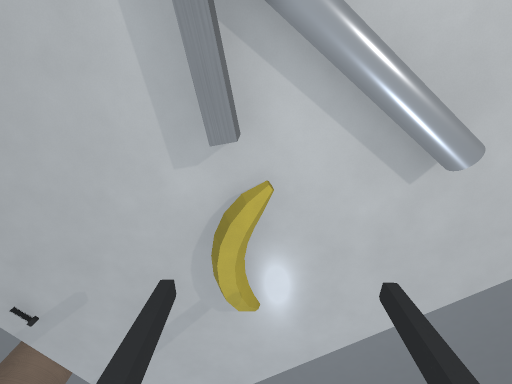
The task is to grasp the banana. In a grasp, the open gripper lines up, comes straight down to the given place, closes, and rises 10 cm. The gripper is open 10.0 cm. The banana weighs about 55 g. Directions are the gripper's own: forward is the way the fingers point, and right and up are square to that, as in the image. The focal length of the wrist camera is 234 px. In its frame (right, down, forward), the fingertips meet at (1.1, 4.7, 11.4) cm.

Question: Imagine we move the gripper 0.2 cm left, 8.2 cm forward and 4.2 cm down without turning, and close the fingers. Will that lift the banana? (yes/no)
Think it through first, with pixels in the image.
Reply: Open fingertips: (209, 251) and (323, 253)
Their height above the table: 0.7 cm
Way in: clear.
The fingers overlap it by 1.8 cm from their tips.
Width at the pads: 3.0 cm
Once gripped, the pads press on it about 5° from head-on.
Weight: about 55 g
Center of mass: (236, 256), 0.7 cm horizontally from the middle of where it's gripped
The pads can hold that.
Answer: yes

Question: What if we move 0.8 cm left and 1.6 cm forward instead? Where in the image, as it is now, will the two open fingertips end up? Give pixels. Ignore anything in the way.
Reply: (170, 263) and (352, 266)

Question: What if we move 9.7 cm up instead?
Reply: (136, 60) and (445, 61)

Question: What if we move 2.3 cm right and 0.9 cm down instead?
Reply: (223, 301) and (423, 304)

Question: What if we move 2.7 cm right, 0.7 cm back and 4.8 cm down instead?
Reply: (231, 365) and (418, 368)
